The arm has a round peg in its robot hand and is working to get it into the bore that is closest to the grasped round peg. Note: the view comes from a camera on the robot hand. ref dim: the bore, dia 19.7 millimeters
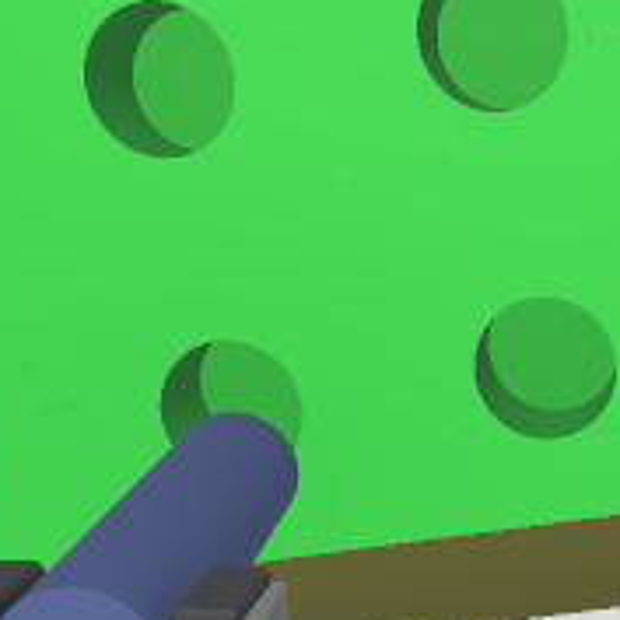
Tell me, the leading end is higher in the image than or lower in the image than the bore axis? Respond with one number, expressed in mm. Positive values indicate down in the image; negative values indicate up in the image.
4.0

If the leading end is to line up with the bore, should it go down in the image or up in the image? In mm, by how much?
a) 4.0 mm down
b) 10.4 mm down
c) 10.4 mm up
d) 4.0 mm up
d

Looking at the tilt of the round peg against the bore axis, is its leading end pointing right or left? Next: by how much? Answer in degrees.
left, 2°

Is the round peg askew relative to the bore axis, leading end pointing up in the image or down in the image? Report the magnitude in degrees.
up, 1°

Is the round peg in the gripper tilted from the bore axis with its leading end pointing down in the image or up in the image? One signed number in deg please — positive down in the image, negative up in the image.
-1

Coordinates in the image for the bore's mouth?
[231, 411]

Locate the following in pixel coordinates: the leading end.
[237, 471]

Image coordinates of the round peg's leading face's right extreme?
[298, 471]

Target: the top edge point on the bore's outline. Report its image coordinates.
[225, 340]

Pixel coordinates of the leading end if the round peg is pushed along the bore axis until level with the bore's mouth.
[271, 439]
